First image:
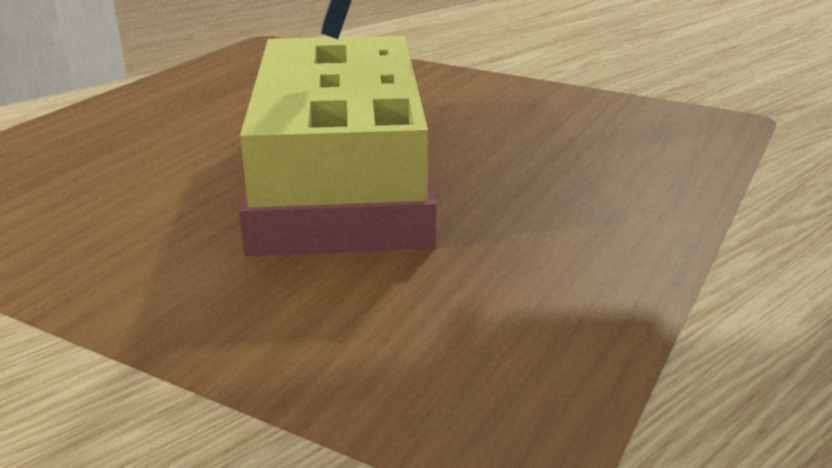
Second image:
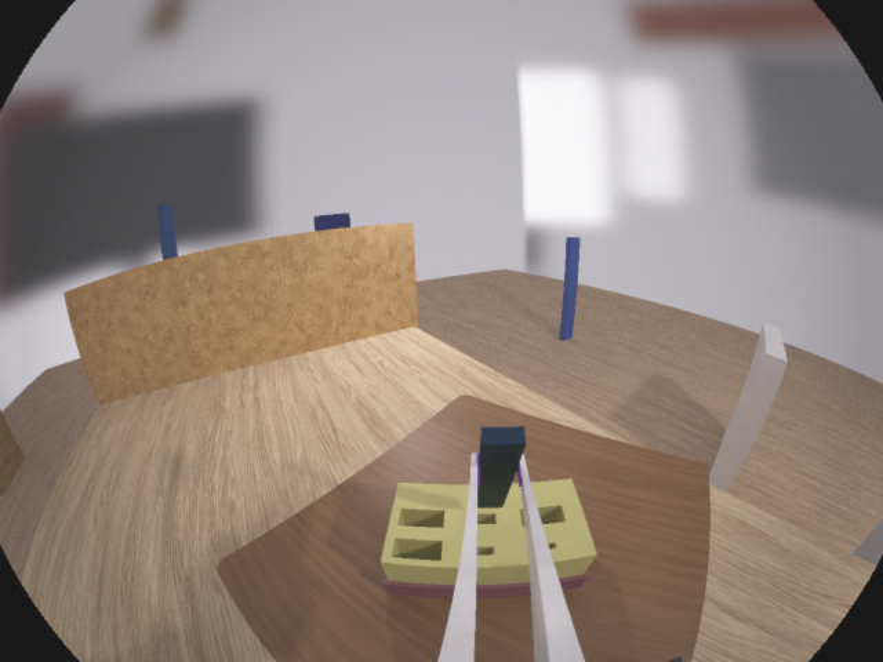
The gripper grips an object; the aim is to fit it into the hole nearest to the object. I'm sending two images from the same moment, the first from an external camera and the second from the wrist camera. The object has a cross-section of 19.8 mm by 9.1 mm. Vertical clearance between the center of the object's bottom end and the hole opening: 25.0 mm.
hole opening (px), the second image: x=482, y=519
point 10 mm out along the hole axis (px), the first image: x=328, y=62
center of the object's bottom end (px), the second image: x=489, y=502
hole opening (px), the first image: x=329, y=80
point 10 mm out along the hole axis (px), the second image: x=483, y=512
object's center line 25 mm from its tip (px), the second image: x=491, y=492
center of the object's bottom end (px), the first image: x=330, y=31

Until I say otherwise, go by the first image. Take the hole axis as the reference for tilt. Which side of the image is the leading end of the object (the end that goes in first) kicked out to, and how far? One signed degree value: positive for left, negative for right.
21°

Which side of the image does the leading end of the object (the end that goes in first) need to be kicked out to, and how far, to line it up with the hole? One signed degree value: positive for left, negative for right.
-21°

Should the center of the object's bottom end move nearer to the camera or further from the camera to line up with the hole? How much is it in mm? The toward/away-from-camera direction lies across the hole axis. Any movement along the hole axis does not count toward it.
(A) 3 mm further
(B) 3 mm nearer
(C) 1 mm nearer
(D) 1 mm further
B

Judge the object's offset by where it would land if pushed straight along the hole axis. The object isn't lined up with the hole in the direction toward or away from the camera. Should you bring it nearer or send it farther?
Nearer
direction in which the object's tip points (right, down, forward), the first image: [-0.36, 0.82, 0.44]
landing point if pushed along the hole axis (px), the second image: x=487, y=520
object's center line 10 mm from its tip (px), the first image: x=336, y=13
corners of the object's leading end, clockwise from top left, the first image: x=322, y=23, x=339, y=29, x=338, y=39, x=320, y=33
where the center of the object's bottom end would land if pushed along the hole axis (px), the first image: x=332, y=78

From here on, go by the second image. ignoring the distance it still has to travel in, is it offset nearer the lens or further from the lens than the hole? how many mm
nearer the lens, 1 mm
